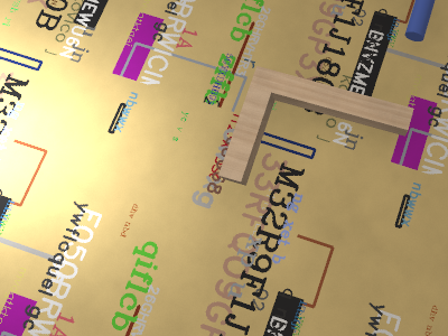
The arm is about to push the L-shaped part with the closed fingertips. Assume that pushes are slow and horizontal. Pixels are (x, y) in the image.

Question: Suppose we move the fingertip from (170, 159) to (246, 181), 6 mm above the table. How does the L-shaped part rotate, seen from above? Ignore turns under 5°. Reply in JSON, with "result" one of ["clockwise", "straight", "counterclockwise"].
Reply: {"result": "counterclockwise"}

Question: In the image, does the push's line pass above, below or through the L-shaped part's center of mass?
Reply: Below it

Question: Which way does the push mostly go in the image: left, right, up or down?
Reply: right
